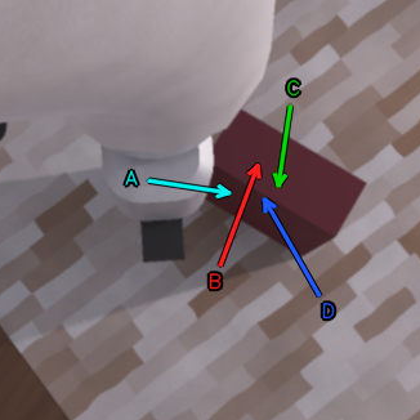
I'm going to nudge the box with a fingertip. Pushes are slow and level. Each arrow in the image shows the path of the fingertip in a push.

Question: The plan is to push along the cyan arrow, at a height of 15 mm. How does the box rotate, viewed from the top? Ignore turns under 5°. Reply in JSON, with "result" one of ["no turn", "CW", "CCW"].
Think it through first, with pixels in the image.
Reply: The push goes from (149, 180) to (228, 192).
In the image, it goes mostly right.
The center of mass is at (272, 189). Projected to the push's height, it's at (265, 199).
The push's line passes through the center of mass.
Pushing right, through the center of mass, slides it with almost no turn.
Answer: {"result": "no turn"}
